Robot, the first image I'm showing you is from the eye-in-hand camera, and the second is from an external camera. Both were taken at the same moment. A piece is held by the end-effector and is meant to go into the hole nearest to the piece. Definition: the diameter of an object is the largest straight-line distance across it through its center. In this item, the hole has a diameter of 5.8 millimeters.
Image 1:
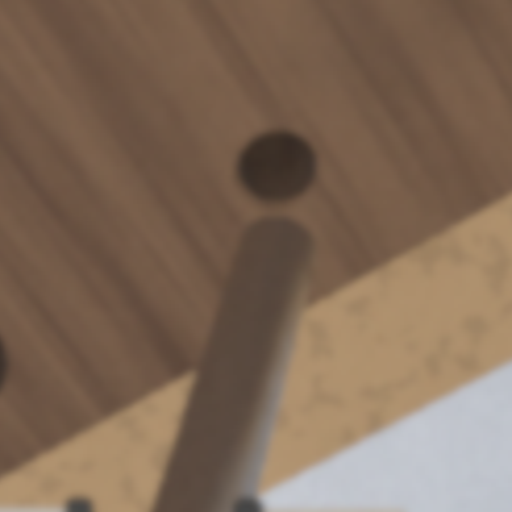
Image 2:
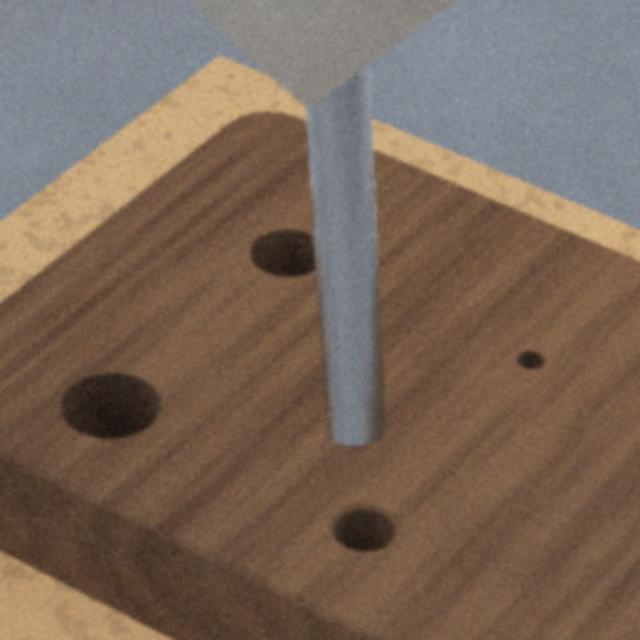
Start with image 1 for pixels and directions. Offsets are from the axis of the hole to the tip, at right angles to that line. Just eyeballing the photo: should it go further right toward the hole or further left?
It should go further right.
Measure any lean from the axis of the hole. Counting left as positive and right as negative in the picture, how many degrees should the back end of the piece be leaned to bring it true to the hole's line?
-11.3°
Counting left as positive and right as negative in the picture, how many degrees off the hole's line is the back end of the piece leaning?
11.3°
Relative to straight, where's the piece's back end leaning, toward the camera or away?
It's leaning toward the camera.
